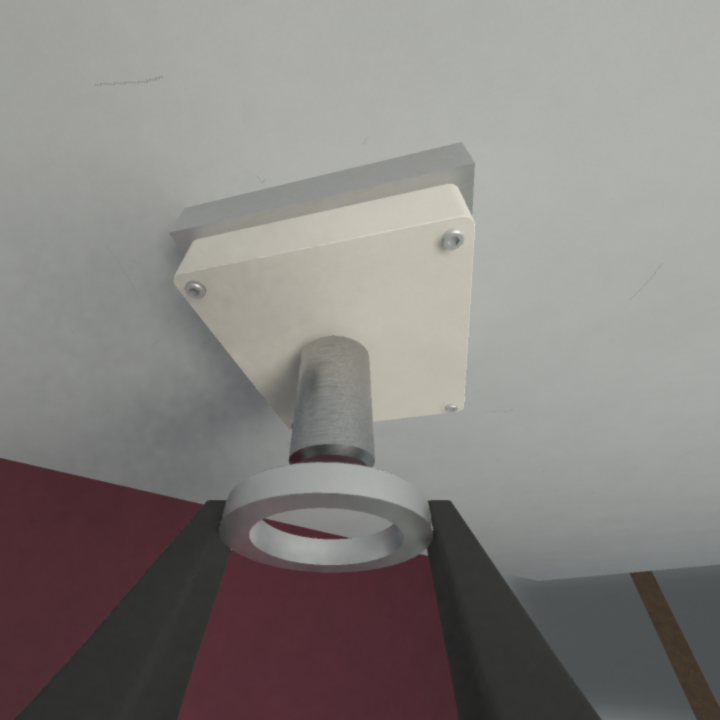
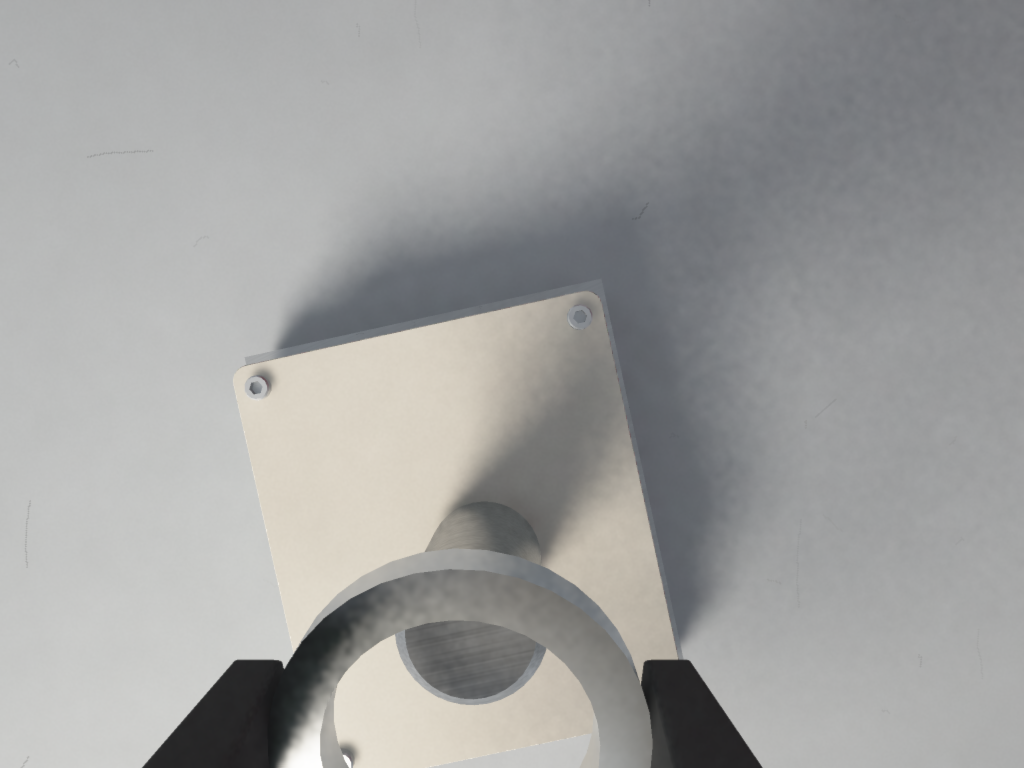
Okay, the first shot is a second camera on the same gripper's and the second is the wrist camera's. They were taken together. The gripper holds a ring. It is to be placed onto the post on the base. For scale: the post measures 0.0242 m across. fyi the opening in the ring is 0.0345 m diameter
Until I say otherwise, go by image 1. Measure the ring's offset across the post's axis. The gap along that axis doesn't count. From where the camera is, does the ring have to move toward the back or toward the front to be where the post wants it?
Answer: back
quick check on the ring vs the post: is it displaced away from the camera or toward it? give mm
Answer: toward the camera, 5.7 mm
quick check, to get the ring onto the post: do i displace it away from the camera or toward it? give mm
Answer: away from the camera, 5.7 mm
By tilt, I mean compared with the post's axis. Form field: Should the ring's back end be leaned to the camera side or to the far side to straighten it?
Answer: The back end should be leaned 8° to the far side.
